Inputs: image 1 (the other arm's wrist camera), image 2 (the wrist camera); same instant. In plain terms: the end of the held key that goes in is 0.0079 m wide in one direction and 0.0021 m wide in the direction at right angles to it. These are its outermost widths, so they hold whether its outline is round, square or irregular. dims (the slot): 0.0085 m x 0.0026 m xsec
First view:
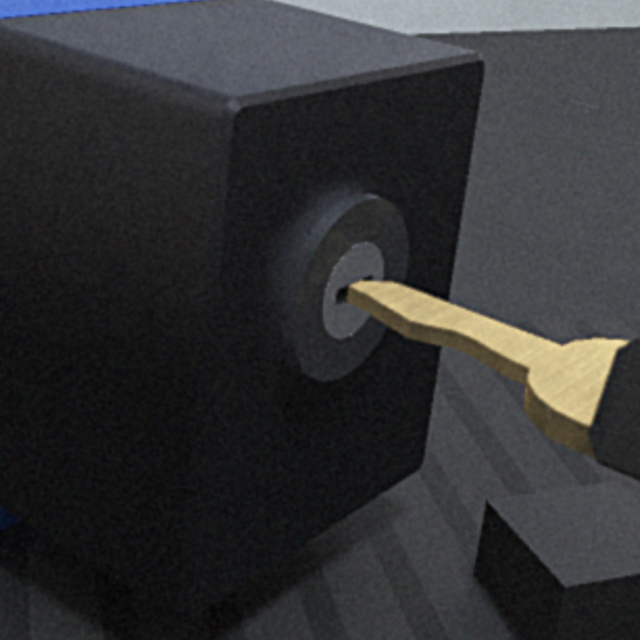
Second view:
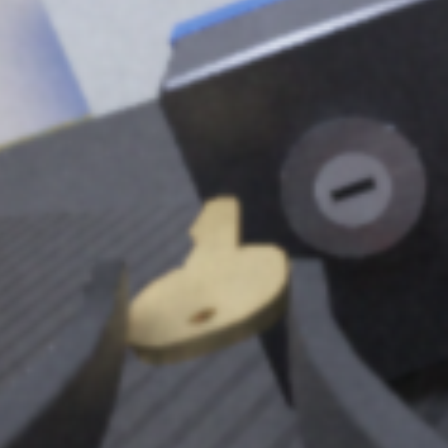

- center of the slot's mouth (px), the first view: x=353, y=290
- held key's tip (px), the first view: x=353, y=291
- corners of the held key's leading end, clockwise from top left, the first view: x=348, y=285, x=361, y=280, x=358, y=297, x=346, y=302
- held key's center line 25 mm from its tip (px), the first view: x=545, y=366
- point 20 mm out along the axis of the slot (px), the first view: x=477, y=339
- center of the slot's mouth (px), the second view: x=353, y=189
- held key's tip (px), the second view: x=215, y=206
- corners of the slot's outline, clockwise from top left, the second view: x=329, y=191, x=373, y=175, x=377, y=188, x=333, y=203
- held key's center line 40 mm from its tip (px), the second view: x=207, y=314
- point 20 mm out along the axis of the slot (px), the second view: x=365, y=231
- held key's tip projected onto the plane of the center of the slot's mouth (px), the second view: x=217, y=178
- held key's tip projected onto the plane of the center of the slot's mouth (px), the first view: x=256, y=253

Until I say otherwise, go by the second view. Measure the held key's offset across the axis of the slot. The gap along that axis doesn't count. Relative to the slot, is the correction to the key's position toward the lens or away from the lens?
Away from the lens

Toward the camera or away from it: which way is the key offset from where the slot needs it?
Toward

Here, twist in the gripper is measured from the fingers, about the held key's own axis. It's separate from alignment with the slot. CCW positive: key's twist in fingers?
+21°

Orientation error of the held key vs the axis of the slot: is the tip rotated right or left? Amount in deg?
0°

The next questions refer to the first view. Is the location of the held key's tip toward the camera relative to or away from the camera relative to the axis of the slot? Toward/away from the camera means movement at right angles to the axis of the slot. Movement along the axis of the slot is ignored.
toward

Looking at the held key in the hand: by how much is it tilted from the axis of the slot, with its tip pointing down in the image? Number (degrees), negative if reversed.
0
